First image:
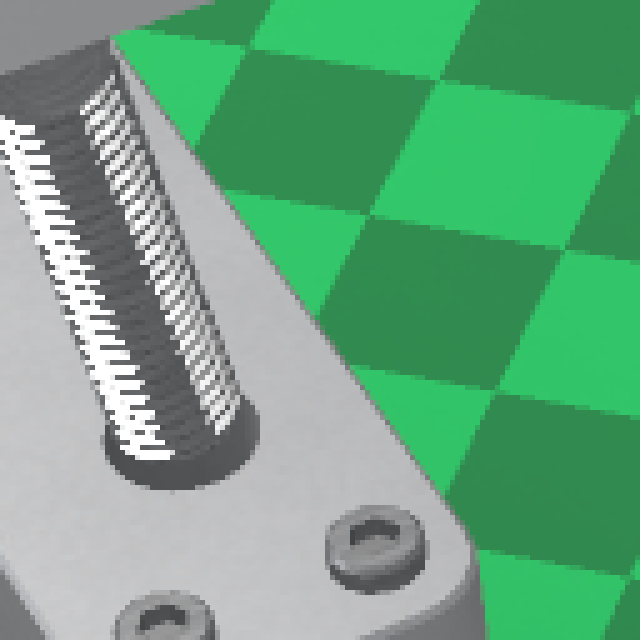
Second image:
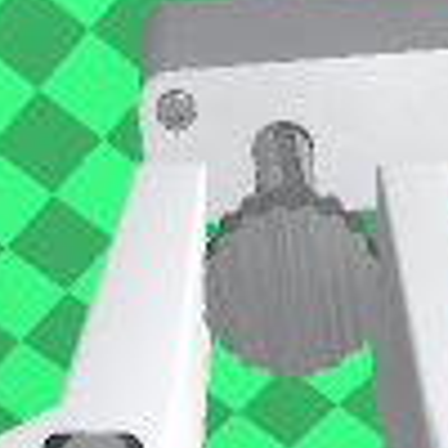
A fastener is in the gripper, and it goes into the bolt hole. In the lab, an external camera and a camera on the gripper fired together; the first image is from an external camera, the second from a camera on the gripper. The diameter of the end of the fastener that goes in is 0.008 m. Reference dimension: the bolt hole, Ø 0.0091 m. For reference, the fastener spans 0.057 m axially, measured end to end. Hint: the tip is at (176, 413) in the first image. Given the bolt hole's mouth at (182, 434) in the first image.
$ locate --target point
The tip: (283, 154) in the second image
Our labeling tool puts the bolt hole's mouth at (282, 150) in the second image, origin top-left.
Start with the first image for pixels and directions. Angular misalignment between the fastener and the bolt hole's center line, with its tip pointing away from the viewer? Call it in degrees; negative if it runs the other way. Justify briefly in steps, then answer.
If it were straight, the fastener would be seen about 46° from end-on
It's seen about 42° from end-on
Its back end leans 46 - 42 = 4° toward the viewer, so its tip points away from the viewer
=> 4
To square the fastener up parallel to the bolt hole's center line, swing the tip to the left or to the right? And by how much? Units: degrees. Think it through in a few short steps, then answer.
Tip at (176, 413)
20 mm back along its center line: (89, 184)
If it were straight, that would be at (133, 152)
The difference has a component of 48.7 px to the left
At about 18.23 px/mm, that's 48.7 / 18.23 = 2.7 mm
Its back end leans asin(2.7 / 20) = 8° that way, so its tip points to the right
=> Left, 8 degrees
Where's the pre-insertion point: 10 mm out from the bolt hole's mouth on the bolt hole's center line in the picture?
(160, 307)
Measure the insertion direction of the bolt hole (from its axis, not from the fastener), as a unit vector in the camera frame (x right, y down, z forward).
[0.08, 0.66, 0.74]
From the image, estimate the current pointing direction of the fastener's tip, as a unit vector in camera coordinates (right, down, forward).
[0.20, 0.57, 0.80]
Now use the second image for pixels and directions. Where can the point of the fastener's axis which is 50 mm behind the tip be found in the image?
(290, 270)
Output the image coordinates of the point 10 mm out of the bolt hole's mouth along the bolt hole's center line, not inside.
(287, 178)
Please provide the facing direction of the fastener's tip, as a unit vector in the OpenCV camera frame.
[-0.01, -0.33, 0.94]
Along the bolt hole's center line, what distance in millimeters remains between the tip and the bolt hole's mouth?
1.8 mm
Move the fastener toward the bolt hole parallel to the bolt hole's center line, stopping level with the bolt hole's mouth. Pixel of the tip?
(282, 149)
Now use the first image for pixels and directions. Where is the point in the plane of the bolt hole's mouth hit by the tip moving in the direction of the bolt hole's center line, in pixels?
(180, 435)
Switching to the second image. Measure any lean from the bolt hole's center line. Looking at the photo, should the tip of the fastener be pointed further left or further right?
It should be pointed further left.
